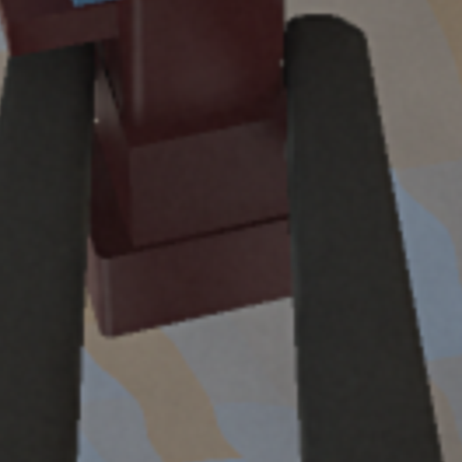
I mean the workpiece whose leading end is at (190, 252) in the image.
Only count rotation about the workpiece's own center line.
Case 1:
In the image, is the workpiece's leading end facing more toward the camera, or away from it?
away

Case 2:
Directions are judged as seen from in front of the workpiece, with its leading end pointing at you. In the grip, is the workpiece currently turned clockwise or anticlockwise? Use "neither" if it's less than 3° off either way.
clockwise
